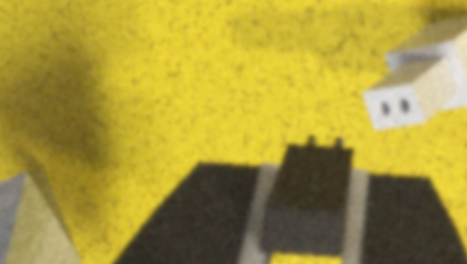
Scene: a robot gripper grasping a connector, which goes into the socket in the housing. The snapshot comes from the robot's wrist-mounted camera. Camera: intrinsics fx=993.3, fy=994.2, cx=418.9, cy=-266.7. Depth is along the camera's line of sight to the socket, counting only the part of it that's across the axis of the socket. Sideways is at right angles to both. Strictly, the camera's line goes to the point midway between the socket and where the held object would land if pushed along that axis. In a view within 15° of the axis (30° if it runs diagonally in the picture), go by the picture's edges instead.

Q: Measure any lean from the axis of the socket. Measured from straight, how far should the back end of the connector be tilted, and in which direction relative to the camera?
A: 33°, away from the camera
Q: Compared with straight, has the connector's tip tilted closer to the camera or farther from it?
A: Farther from the camera.
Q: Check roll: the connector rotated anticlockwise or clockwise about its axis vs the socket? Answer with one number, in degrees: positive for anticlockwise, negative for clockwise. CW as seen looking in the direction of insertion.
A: -23
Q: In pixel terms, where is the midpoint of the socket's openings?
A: (393,107)
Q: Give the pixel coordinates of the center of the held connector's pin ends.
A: (325,140)
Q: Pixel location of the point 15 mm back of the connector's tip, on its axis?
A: (315,182)
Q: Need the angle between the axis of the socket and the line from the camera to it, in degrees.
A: 42
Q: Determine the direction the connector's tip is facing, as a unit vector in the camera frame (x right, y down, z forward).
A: [-0.02, 0.09, 1.00]
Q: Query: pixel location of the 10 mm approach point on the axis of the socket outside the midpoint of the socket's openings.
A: (351,140)
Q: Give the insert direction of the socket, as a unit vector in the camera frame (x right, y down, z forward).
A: [0.52, -0.11, 0.85]
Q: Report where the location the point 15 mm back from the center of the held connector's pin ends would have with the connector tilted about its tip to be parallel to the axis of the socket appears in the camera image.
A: (246,201)
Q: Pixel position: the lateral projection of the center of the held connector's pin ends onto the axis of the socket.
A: (332,155)
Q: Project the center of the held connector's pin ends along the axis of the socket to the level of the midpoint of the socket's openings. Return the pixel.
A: (386,94)
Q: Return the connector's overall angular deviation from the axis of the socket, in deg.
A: 35
